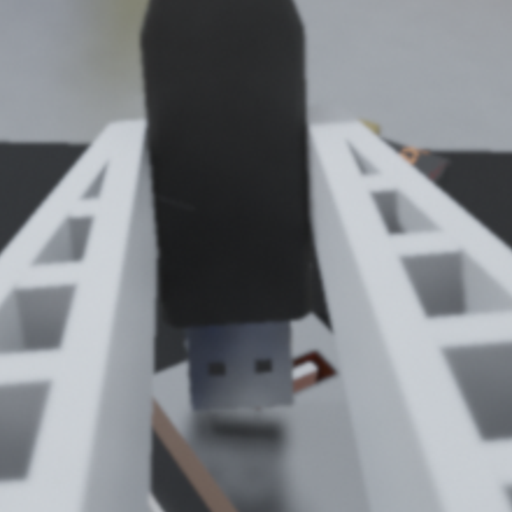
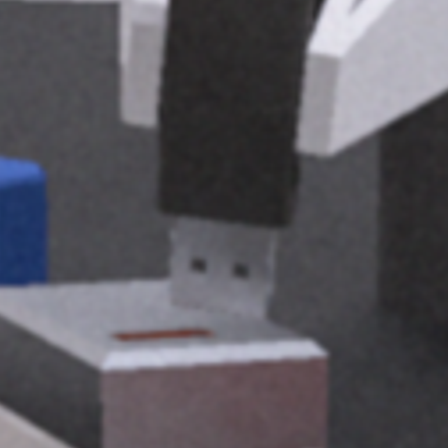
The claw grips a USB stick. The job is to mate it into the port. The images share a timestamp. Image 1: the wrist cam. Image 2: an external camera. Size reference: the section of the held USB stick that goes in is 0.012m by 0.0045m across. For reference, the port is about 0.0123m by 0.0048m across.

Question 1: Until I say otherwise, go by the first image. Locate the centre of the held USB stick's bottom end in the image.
[241, 398]
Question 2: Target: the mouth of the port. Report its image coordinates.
[287, 379]
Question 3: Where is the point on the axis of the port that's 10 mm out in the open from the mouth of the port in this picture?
[294, 317]
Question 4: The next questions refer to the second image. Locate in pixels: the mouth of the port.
[162, 335]
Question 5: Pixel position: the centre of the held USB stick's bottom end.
[219, 305]
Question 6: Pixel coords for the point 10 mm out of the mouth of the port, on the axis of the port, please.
[161, 252]
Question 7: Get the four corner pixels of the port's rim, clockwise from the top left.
[107, 334], [202, 328], [216, 335], [121, 341]
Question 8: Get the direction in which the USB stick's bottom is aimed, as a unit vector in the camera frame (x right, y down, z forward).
[-0.11, 0.84, 0.53]
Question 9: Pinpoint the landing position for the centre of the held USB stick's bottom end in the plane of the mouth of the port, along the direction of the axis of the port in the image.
[219, 328]
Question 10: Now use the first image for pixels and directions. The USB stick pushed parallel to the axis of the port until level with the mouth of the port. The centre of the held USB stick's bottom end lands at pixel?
[239, 415]
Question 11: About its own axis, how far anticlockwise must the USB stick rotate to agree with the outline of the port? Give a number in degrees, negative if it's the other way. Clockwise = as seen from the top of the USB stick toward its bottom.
30
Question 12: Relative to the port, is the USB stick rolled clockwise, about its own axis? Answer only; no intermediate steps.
Yes
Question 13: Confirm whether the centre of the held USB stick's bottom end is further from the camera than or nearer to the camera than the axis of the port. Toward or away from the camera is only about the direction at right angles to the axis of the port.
Nearer
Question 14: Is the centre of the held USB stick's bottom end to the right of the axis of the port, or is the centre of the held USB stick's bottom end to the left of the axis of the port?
Left
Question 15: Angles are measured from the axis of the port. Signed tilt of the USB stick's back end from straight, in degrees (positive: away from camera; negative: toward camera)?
+10°
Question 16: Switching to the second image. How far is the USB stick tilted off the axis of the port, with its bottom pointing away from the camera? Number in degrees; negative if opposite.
12
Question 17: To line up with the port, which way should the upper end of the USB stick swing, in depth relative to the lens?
Away from the lens
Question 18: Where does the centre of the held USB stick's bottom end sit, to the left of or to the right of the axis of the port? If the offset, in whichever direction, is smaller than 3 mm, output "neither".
Right
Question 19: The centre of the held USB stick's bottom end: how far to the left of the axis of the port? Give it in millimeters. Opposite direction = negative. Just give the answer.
-7.0
